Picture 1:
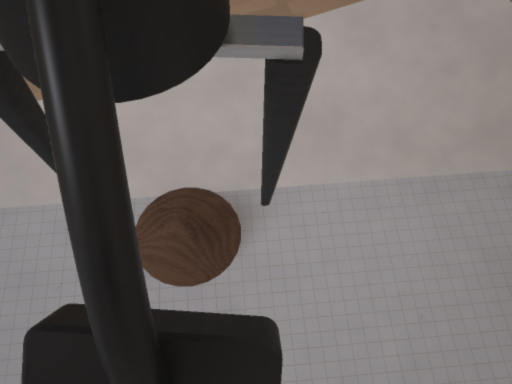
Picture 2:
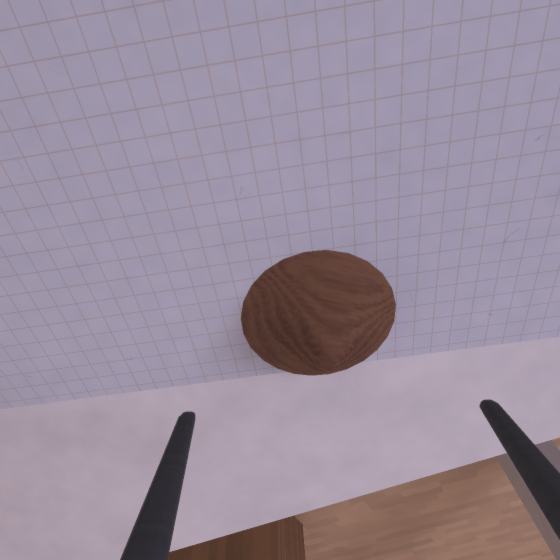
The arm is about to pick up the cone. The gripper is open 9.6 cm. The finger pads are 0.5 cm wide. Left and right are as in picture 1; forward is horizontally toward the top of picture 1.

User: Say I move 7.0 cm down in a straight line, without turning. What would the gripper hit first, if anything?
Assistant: The table
